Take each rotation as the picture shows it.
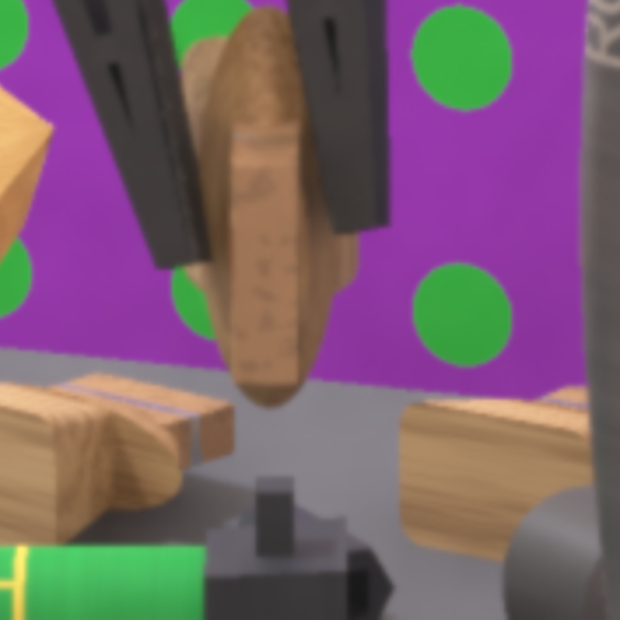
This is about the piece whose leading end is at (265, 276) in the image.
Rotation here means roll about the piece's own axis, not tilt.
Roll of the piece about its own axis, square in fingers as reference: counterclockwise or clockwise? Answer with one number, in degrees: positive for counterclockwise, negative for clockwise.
-14
